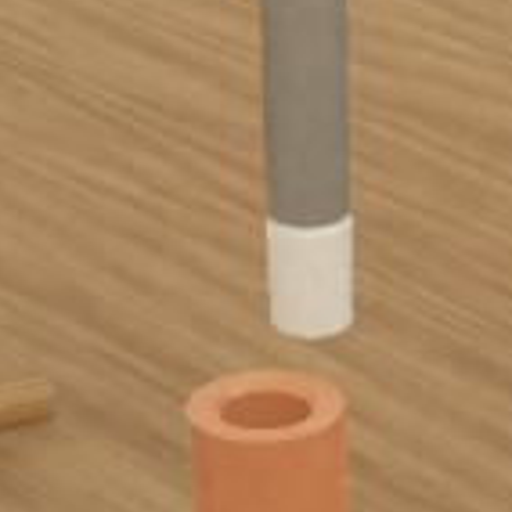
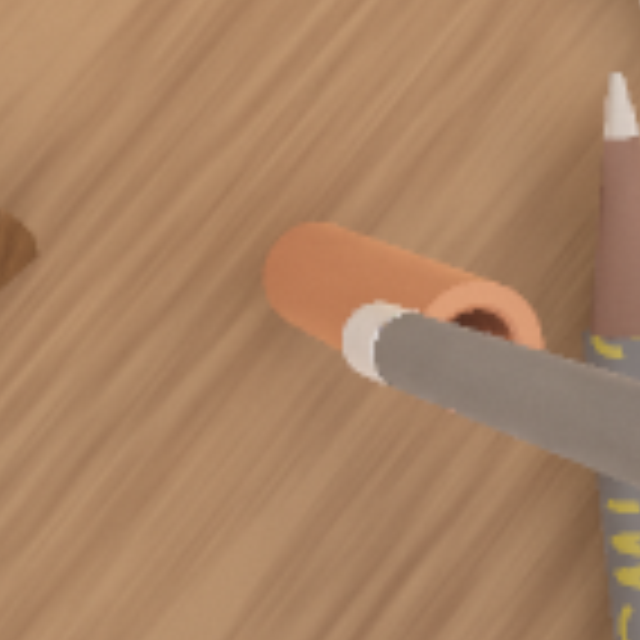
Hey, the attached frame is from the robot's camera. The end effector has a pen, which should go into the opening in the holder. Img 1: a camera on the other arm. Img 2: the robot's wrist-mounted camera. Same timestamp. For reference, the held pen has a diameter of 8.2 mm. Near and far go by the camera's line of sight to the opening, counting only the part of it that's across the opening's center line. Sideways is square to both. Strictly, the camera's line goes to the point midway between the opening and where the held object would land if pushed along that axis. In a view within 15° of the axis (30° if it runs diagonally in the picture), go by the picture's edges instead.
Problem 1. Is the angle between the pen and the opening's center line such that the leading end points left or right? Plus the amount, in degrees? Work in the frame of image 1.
Left, 1 degree
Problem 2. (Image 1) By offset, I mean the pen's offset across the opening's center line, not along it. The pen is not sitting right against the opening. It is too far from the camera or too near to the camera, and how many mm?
Too far from the camera, by 11.8 mm.
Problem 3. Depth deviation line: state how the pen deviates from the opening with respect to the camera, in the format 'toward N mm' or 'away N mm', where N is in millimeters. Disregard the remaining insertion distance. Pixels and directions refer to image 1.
away 11.8 mm
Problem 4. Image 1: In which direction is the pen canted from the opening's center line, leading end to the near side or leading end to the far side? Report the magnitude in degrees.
Far side, 2 degrees
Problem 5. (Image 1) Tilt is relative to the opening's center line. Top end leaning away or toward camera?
toward
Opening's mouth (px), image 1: [265, 405]
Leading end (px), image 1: [311, 326]
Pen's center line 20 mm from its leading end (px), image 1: [307, 146]
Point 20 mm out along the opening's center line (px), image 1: [255, 218]
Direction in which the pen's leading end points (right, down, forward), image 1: [-0.08, 0.86, 0.51]
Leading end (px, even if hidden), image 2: [375, 339]
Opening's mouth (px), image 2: [478, 349]
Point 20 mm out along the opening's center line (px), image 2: [532, 373]
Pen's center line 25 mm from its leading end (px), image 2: [445, 364]
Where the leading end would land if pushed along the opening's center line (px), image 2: [369, 336]
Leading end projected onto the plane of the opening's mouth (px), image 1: [312, 350]
